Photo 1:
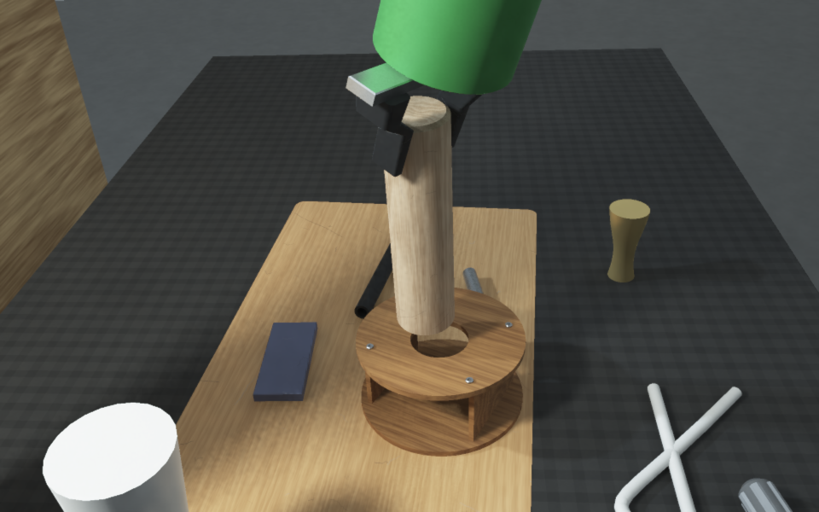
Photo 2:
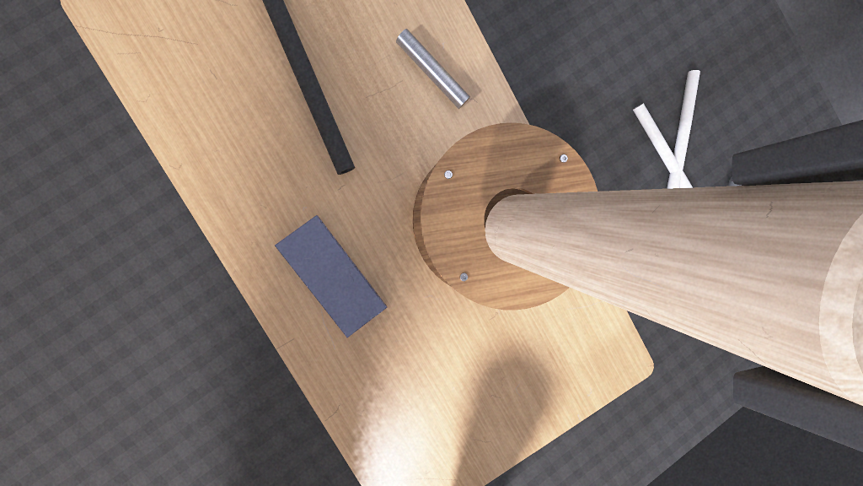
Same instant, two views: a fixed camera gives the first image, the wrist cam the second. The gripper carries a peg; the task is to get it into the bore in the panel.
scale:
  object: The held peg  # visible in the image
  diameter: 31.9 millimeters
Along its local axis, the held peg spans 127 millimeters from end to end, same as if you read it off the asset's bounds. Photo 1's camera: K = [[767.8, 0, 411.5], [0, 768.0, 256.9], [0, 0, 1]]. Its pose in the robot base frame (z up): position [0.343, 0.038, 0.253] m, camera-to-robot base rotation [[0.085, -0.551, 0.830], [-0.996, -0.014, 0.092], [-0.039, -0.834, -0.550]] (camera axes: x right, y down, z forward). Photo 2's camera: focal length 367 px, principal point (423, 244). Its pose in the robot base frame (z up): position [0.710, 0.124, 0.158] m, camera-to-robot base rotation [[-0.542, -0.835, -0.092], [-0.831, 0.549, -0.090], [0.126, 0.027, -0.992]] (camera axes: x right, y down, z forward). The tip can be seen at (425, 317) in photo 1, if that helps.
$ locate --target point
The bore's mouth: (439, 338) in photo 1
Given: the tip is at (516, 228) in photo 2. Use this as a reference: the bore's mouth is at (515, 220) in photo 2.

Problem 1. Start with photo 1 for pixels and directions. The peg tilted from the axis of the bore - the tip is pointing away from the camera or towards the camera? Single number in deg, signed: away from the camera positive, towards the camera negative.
6

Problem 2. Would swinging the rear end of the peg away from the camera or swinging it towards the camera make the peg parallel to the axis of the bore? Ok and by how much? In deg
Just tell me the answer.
away, 6 degrees

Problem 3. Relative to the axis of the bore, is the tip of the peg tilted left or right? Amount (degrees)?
right, 1 degree

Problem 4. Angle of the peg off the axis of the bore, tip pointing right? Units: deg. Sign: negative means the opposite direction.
1

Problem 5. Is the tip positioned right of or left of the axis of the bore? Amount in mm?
left, 7.2 mm

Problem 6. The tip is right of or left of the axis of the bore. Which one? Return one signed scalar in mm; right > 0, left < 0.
-7.2
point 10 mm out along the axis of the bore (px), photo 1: (439, 324)
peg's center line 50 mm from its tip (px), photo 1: (422, 246)
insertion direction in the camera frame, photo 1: [0.04, 0.83, 0.55]
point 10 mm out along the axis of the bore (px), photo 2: (523, 219)
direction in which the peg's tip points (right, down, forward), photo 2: [-0.18, -0.12, 0.98]
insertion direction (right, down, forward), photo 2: [-0.13, -0.03, 0.99]
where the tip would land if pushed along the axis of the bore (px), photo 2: (504, 229)
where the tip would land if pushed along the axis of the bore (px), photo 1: (426, 339)

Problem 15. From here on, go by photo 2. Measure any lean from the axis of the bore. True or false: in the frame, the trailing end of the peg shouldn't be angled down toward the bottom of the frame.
True
